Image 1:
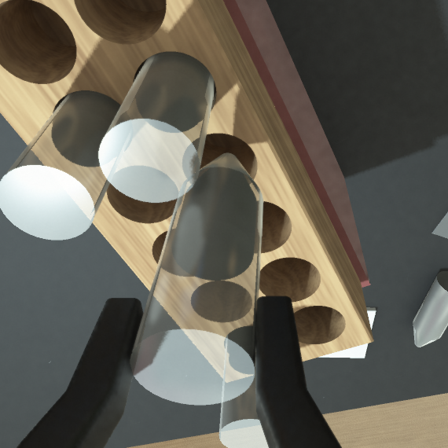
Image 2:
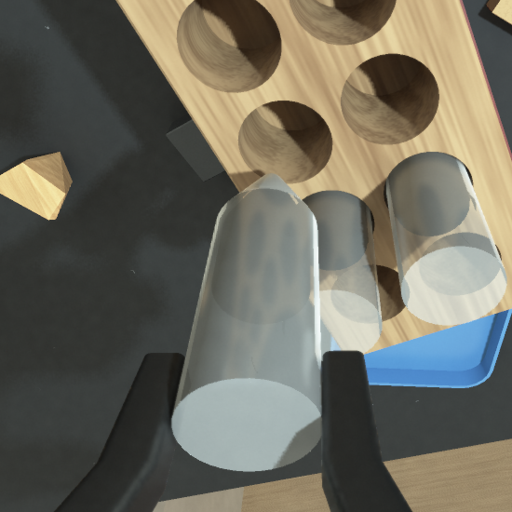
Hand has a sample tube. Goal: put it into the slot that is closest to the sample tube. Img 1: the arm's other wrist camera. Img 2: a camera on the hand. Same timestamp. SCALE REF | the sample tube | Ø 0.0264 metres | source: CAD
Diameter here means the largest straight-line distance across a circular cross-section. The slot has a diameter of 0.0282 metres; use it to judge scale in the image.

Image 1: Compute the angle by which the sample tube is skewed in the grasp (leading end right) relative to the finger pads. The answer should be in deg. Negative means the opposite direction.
2
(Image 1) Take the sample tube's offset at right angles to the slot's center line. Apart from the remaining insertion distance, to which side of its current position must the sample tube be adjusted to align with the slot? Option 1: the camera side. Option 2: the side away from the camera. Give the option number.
2
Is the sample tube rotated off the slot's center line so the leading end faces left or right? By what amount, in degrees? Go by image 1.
right, 2 degrees
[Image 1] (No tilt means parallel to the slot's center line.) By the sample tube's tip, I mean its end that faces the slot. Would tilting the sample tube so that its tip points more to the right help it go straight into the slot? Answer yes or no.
no
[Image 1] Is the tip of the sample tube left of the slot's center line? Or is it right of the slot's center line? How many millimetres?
right, 2.7 mm
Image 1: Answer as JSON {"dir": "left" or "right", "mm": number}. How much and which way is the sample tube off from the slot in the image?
{"dir": "right", "mm": 2.7}
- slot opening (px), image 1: [219, 165]
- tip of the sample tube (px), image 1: [228, 160]
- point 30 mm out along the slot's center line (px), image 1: [213, 216]
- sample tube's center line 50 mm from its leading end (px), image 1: [210, 263]
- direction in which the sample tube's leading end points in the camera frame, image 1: [0.03, -0.55, 0.84]
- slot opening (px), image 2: [285, 144]
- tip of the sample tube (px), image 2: [271, 182]
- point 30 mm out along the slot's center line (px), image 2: [278, 199]
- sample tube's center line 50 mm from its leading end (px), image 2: [260, 302]
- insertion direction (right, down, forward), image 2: [-0.01, -0.55, 0.84]
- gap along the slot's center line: 9.1 mm
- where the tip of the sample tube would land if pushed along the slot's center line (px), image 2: [273, 167]
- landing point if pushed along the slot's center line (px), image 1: [229, 147]
